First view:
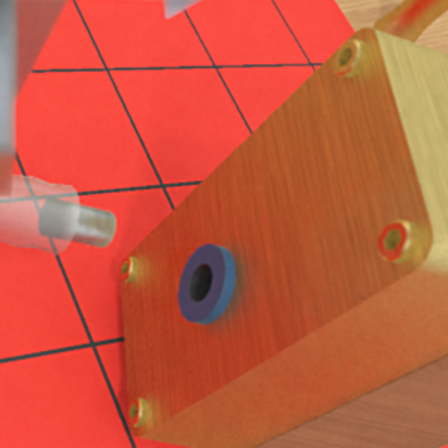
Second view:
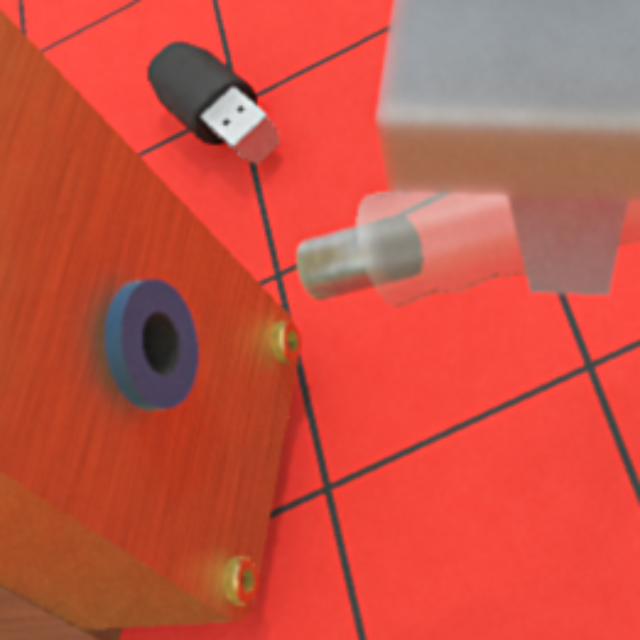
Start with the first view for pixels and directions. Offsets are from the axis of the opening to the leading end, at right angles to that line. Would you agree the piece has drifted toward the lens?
Yes
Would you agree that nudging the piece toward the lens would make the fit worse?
Yes
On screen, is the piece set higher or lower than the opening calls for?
higher
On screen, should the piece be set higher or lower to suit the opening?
lower
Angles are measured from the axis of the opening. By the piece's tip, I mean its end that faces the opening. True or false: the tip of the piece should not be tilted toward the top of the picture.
True
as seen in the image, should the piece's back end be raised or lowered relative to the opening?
it should be raised.
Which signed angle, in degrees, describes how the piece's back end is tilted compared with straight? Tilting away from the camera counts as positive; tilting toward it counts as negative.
-6.1°
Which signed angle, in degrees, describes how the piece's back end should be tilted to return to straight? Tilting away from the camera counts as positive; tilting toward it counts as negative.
+6.1°
